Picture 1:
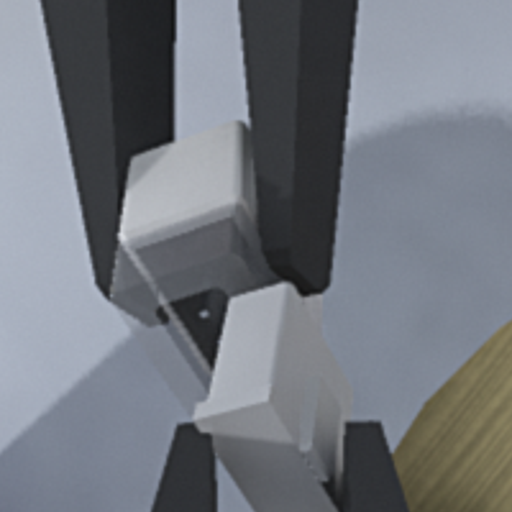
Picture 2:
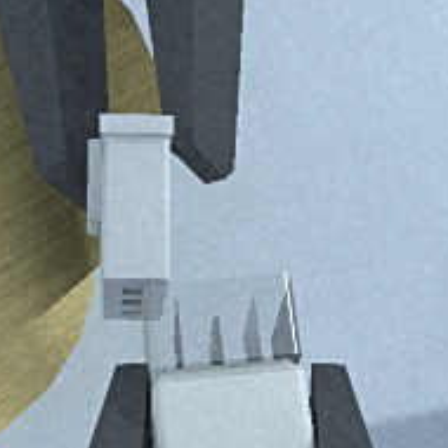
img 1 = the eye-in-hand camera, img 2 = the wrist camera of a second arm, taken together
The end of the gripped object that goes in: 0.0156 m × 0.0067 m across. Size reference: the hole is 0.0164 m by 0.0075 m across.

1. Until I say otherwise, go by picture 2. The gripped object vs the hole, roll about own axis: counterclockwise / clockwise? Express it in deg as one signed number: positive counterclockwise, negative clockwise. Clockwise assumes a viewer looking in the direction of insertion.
2
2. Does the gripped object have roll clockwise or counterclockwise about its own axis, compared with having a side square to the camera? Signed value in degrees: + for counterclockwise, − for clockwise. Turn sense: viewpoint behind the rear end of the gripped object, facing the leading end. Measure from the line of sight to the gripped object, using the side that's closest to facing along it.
1
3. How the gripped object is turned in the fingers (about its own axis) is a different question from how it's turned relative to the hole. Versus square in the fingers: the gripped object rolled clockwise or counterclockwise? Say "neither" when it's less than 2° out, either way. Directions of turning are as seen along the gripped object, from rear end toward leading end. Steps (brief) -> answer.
Across its leading end, its midline runs from (99, 302) to (166, 302)
Square in the fingers, that would run from (103, 305) to (163, 299)
So it's rolled about 25° counterclockwise
=> counterclockwise
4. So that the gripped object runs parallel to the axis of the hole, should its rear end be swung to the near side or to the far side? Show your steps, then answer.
Leading end at (133, 302)
10 mm back along its center line: (134, 208)
If it were straight, that would be at (124, 211)
The difference has a component of 2.1 px to the near side
At about 3.67 px/mm, that's 2.1 / 3.67 = 0.6 mm
Its rear end leans asin(0.6 / 10) = 3° that way, so its leading end points to the far side
=> far side
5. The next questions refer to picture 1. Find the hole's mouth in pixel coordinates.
(221, 352)
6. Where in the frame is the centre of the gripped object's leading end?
(293, 345)
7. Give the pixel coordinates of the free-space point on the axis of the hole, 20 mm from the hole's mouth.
(214, 510)
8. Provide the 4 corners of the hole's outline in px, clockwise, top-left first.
(151, 308), (221, 284), (288, 394), (222, 415)
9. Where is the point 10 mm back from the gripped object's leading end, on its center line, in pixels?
(281, 419)
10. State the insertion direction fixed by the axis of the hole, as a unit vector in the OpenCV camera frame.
[-0.02, -0.61, 0.79]
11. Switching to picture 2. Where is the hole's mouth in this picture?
(211, 316)
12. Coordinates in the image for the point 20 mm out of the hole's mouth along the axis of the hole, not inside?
(190, 138)
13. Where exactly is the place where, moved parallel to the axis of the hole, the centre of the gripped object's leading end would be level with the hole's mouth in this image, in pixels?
(135, 323)
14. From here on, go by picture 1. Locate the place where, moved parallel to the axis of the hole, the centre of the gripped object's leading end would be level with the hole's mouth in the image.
(292, 330)
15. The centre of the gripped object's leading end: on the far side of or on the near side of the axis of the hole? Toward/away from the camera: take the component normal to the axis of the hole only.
near side
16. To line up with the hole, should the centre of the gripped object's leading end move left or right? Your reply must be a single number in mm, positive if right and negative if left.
-7.0
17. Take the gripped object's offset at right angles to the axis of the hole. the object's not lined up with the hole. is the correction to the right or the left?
to the left
